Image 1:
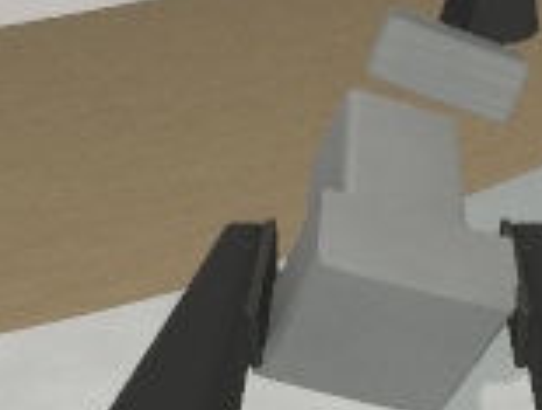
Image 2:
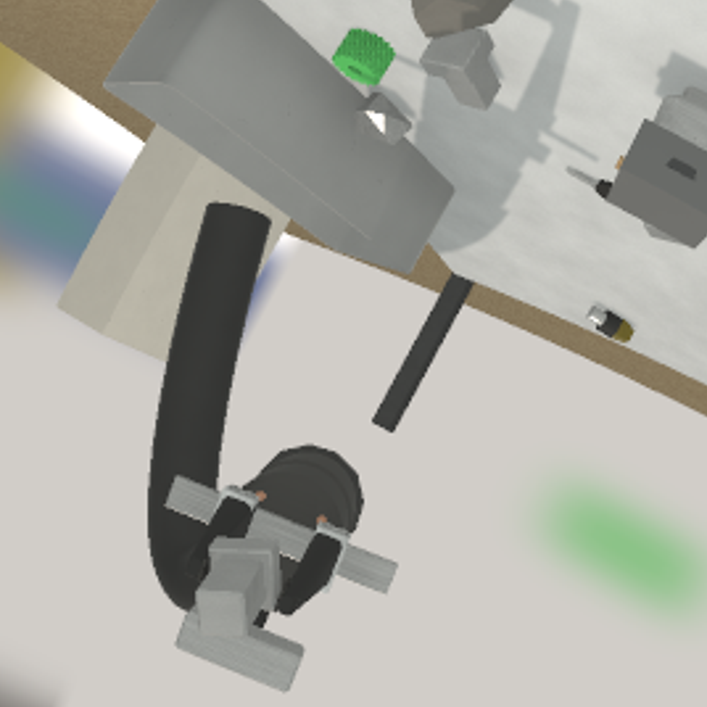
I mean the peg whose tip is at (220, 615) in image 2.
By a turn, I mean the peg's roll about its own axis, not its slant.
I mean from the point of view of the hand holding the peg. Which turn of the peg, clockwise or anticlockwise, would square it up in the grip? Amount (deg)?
22° anticlockwise
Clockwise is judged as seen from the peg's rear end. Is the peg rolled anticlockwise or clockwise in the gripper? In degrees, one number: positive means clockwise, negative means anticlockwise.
22
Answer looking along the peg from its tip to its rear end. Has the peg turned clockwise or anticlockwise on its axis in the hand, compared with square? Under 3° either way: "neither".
anticlockwise
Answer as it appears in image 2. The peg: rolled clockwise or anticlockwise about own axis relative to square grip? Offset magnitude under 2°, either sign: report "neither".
anticlockwise
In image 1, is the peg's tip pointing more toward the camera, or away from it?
away
